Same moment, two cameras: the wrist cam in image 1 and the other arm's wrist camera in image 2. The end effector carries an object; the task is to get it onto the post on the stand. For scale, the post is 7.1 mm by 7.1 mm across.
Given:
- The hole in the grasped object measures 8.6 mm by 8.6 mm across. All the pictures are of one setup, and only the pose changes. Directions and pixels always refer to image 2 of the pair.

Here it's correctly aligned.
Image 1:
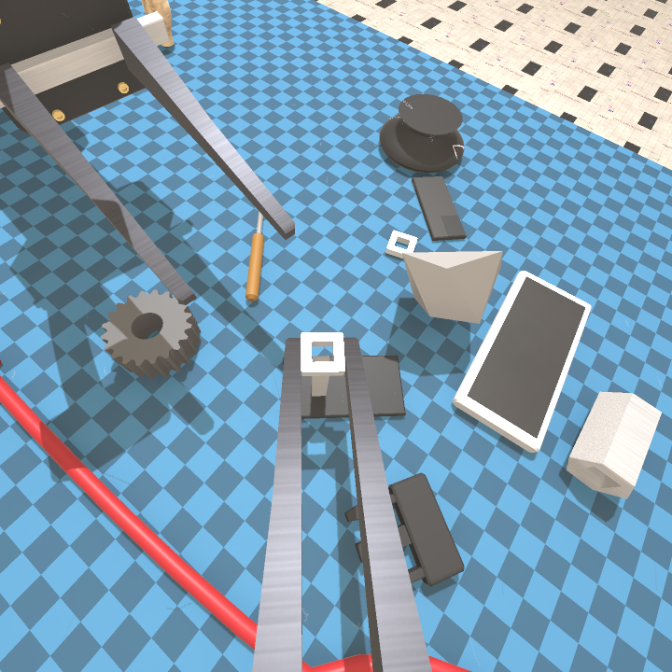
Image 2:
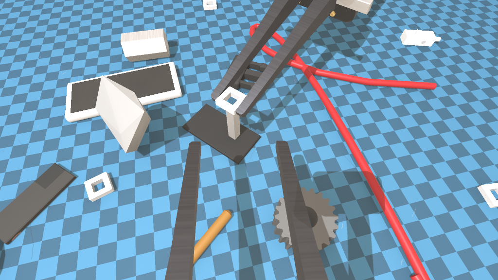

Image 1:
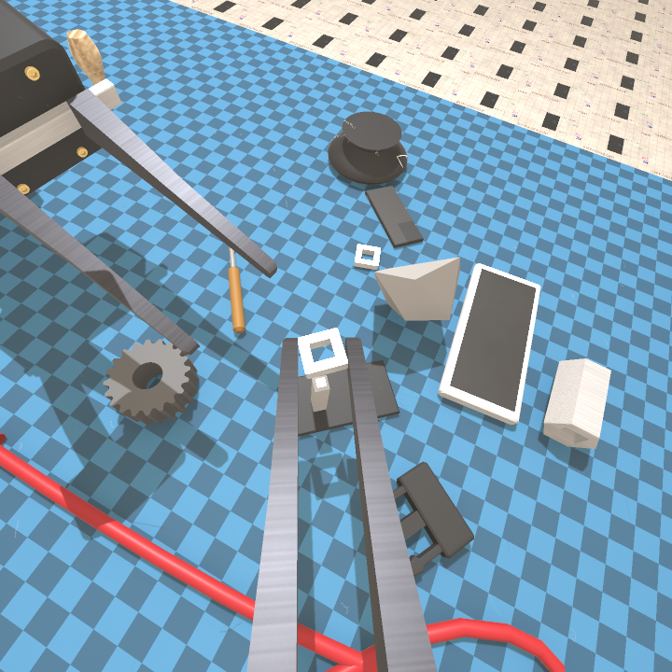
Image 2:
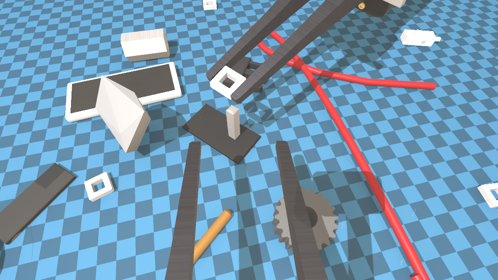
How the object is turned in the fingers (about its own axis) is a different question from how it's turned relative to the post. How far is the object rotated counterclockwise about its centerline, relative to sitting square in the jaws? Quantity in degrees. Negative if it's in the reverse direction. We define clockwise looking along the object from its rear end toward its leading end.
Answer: +11
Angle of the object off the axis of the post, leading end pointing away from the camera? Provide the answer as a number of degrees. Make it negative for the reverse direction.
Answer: +10
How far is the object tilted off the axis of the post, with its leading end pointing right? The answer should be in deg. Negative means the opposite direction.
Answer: -2
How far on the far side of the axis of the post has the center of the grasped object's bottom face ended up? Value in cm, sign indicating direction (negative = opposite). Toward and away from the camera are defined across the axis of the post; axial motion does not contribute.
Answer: -0.13
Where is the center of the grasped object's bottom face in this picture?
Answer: [228, 84]
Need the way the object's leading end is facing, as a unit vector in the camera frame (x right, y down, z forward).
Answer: [-0.05, 0.38, 0.92]

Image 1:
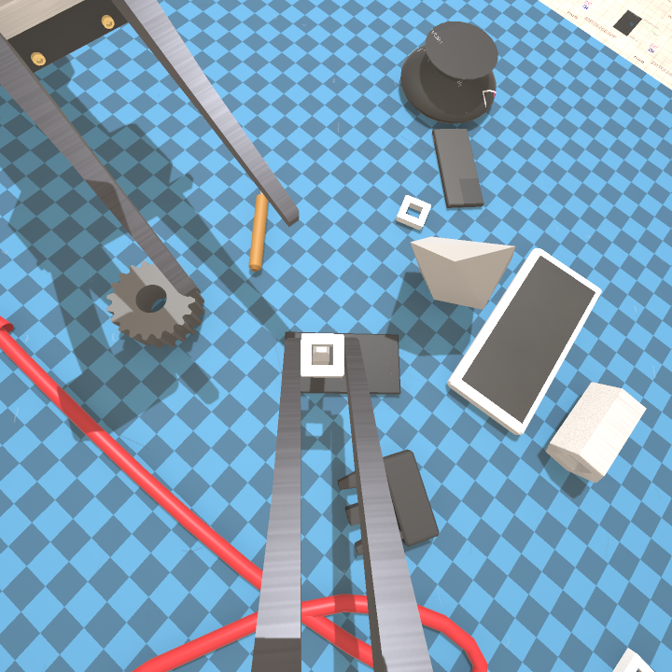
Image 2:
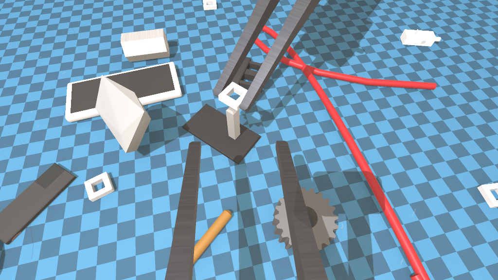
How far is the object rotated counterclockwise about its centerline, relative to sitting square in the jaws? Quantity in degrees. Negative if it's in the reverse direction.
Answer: -2
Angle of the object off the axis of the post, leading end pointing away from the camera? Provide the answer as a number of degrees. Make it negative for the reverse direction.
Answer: +1
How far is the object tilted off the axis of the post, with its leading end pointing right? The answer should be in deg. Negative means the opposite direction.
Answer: -1
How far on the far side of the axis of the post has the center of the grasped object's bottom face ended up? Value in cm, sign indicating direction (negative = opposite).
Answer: +0.27
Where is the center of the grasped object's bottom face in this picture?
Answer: [234, 98]
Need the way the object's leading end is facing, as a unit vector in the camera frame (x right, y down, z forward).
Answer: [-0.03, 0.52, 0.85]

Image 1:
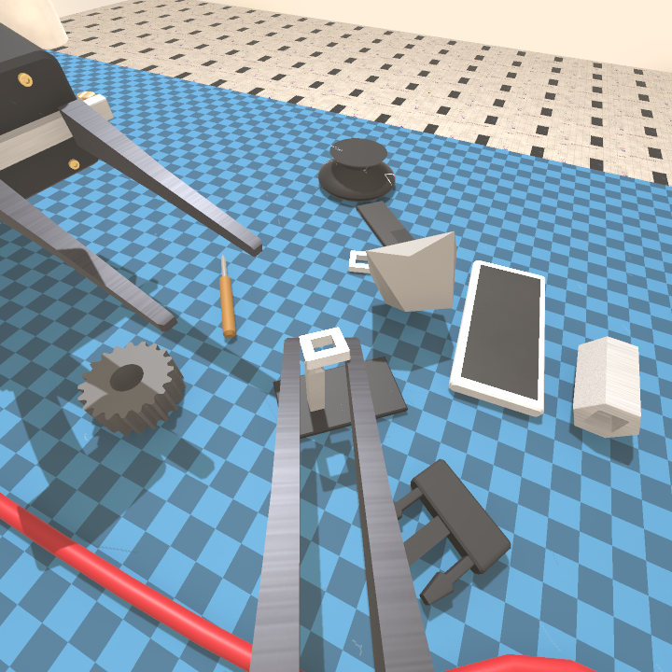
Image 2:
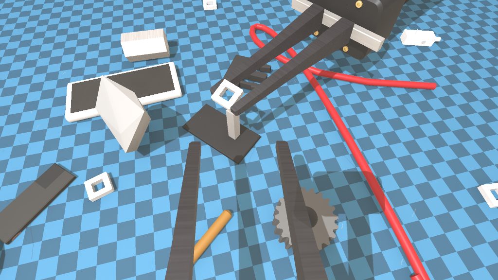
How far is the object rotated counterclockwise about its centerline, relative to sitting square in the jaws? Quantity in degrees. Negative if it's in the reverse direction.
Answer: +10
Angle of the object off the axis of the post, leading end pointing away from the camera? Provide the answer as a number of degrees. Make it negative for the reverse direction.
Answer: +16
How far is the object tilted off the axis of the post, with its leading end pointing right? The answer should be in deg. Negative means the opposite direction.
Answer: +10
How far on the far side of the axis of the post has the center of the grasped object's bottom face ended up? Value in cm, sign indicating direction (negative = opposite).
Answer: +0.37
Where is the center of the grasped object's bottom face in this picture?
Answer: [228, 96]
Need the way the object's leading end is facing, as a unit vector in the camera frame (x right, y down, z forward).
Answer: [0.13, 0.26, 0.96]
